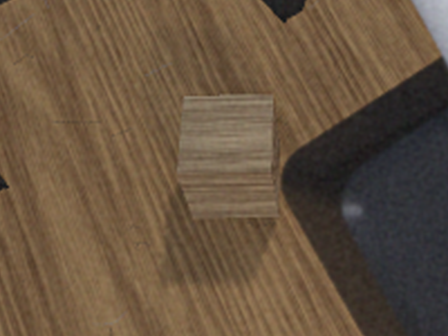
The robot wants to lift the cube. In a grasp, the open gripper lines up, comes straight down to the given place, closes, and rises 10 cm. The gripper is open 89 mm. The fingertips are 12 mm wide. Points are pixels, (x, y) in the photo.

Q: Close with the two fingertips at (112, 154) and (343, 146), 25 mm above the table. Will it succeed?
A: Yes
